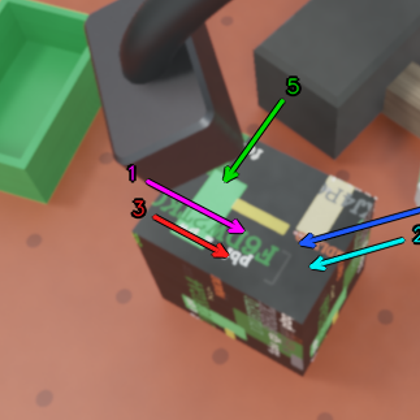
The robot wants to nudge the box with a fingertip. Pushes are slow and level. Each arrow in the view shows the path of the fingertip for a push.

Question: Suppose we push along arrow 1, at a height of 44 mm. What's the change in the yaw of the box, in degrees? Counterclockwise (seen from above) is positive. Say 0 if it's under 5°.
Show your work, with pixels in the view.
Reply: The push goes from (148, 181) to (241, 230).
In the view, it goes mostly right.
The center of mass is at (260, 252). Projected to the push's height, it's at (259, 242).
The push's line passes through the center of mass.
Pushing right, through the center of mass, slides it with almost no turn.
Answer: 0
